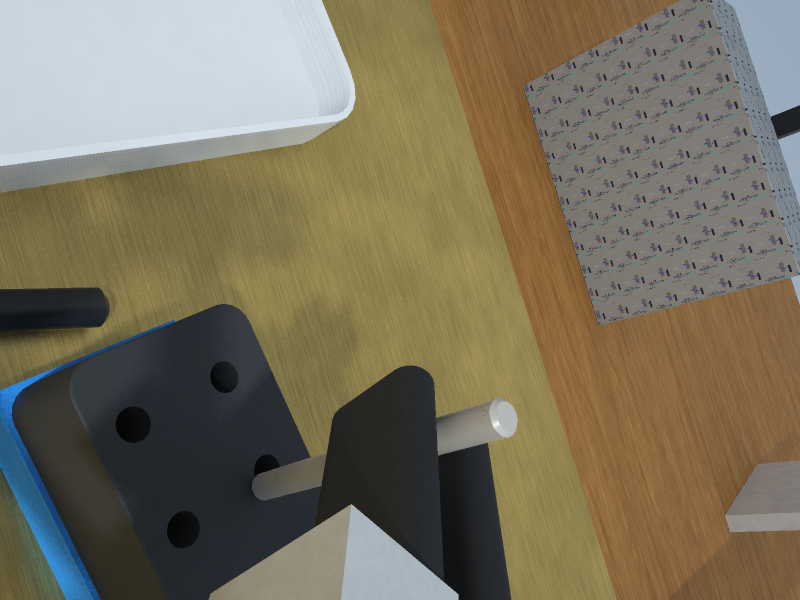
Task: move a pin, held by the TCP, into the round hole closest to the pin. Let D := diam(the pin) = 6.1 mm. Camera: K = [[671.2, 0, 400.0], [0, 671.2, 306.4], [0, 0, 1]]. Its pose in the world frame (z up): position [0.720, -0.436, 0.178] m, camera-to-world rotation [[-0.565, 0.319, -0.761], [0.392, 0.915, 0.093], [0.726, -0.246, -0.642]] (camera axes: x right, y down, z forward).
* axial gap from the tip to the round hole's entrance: 0.5 mm
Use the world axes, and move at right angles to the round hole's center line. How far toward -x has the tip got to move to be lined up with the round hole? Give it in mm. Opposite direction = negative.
3.3
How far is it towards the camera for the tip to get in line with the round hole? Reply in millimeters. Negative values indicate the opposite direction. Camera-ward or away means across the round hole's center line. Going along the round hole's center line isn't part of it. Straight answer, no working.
-2.1
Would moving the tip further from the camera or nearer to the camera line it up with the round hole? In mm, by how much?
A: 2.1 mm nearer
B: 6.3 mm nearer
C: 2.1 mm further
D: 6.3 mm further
C
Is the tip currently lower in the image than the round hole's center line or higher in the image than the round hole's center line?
lower
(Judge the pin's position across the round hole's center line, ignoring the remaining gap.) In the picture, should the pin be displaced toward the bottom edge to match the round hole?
No
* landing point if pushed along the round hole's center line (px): (261, 487)
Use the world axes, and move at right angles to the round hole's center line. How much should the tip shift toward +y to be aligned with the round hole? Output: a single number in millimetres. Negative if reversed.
-2.4
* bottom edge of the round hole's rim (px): (268, 486)
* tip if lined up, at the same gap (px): (268, 470)
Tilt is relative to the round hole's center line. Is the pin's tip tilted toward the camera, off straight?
No.
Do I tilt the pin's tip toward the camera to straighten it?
Yes.
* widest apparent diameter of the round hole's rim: 32 px
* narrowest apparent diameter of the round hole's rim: 26 px
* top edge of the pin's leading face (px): (261, 476)
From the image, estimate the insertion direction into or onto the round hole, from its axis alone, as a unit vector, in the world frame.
[0.00, 0.00, -1.00]
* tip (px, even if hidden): (262, 486)
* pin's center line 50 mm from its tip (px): (404, 445)
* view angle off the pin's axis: 30°
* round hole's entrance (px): (267, 470)
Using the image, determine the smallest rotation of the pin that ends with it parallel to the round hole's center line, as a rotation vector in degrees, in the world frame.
[-7, -4, 0]
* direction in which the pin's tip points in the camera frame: [-0.64, 0.33, 0.69]
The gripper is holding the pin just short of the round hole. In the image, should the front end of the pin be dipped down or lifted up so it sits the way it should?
up
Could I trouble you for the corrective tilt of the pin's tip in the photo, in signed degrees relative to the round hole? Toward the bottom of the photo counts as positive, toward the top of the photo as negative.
-5°
